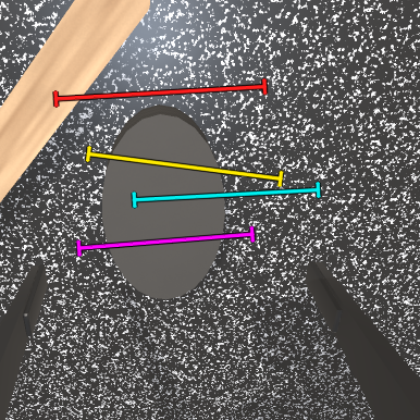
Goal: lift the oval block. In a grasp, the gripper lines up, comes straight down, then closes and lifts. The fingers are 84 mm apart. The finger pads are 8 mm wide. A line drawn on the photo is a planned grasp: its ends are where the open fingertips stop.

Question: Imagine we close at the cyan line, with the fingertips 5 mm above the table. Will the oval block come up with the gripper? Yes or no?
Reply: No
